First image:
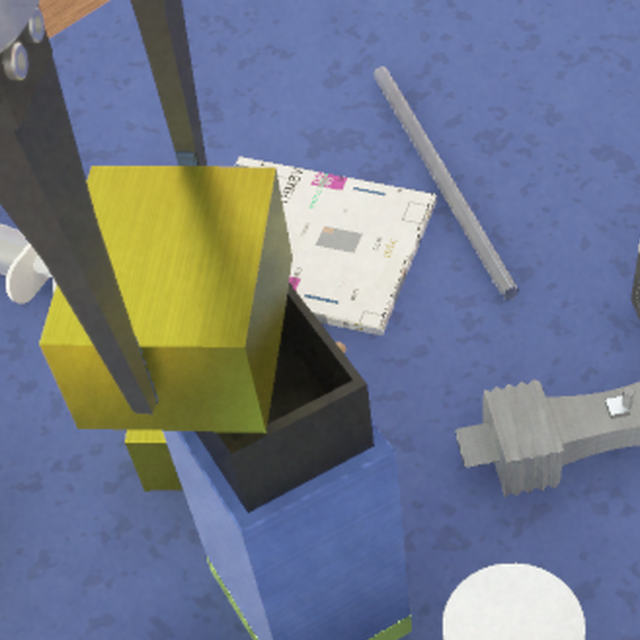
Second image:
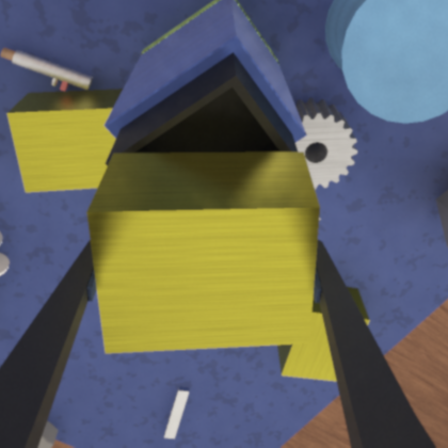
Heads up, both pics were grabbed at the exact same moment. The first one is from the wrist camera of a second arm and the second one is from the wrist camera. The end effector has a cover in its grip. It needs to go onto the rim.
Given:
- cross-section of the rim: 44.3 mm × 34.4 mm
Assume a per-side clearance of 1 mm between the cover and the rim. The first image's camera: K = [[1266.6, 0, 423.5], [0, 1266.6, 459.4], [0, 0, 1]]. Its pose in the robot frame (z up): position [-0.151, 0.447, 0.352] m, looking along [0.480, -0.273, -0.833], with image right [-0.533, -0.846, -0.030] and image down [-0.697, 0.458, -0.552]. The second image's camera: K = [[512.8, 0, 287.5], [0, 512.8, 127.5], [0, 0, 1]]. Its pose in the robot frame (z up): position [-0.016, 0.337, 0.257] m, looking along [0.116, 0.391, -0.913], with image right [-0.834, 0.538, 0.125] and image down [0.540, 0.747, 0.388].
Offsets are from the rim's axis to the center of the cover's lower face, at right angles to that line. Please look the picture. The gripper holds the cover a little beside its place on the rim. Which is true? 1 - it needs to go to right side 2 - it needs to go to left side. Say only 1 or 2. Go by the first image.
1
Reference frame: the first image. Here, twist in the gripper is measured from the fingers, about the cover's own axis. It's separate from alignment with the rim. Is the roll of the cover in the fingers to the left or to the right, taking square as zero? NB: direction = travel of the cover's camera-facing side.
Right
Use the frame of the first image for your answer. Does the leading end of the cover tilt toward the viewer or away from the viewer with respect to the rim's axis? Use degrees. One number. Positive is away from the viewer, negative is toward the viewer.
-1.3
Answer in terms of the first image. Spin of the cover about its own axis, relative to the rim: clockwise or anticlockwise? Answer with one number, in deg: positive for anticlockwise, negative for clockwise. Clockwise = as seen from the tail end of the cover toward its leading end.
-35.3
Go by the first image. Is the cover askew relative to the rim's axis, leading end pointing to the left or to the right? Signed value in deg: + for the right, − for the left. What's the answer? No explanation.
0.4
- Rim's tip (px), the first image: (253, 352)
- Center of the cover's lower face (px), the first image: (190, 340)
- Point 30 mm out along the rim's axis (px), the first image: (233, 263)
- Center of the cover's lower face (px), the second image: (211, 216)
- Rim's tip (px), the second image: (207, 165)
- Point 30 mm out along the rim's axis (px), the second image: (204, 224)
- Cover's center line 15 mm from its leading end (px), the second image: (209, 248)
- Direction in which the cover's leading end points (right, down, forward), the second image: [-0.11, -0.40, 0.91]
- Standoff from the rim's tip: 5 mm
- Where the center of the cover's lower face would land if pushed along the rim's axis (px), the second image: (211, 206)
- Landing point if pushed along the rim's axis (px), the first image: (194, 355)
